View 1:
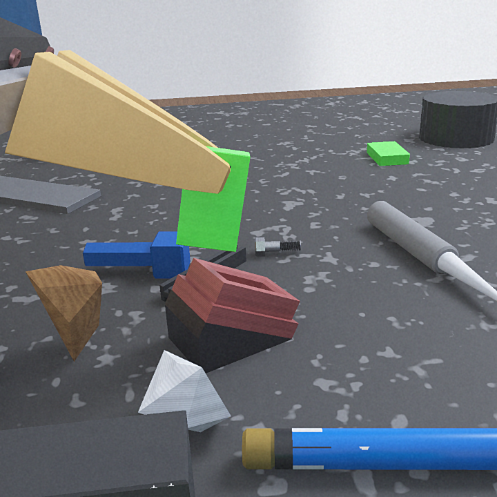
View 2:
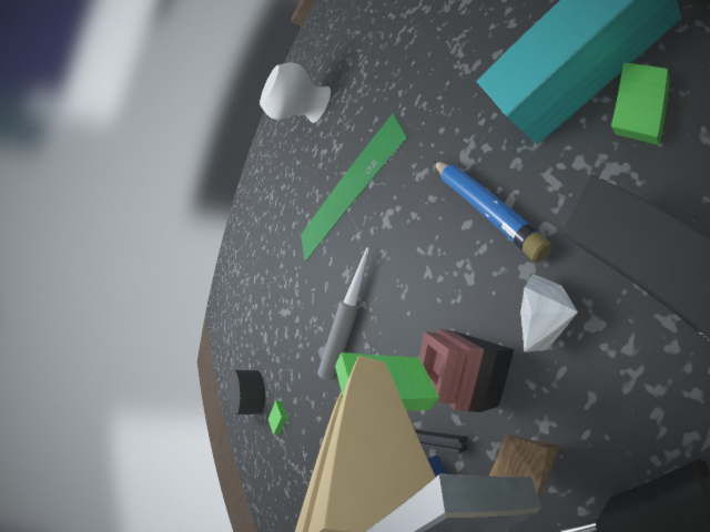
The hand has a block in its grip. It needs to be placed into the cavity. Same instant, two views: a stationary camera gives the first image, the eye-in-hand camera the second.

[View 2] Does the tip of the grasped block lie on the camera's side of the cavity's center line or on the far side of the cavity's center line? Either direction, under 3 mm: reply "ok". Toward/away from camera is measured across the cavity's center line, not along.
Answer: camera's side

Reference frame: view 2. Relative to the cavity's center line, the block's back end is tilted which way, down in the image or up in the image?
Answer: down

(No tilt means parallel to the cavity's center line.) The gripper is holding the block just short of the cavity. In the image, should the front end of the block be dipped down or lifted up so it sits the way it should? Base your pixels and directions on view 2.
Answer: down

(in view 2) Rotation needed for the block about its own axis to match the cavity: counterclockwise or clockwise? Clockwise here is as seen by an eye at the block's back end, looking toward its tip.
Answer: counterclockwise

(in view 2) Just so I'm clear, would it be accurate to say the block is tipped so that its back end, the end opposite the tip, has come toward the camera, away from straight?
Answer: Yes

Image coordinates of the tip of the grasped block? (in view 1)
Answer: (206, 245)

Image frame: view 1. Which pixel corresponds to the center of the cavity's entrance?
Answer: (247, 279)

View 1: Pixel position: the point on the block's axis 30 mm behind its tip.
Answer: (217, 157)

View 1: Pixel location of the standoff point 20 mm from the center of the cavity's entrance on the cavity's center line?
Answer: (269, 228)

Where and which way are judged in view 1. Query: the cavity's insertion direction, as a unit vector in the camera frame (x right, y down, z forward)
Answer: [-0.39, 0.91, 0.15]

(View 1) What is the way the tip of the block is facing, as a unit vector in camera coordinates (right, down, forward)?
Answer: [-0.15, 0.93, 0.33]

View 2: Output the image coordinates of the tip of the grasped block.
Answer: (425, 382)

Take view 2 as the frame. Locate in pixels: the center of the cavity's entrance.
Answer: (429, 363)

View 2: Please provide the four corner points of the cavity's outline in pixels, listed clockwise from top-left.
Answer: (425, 343), (441, 358), (435, 386), (419, 368)

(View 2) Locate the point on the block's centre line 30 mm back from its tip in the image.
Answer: (350, 381)

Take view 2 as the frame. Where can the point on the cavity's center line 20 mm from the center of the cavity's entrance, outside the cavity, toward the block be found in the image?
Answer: (385, 358)

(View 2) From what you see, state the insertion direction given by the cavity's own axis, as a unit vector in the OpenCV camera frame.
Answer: [0.98, 0.17, 0.10]

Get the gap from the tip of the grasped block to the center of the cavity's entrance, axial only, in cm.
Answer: 0.8 cm

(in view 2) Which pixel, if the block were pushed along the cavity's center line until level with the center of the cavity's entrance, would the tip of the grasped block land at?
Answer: (443, 384)

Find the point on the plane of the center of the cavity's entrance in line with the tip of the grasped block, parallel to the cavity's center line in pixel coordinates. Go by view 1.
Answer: (197, 265)

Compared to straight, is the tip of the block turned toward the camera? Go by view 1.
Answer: No

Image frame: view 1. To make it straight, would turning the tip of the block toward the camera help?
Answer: Yes
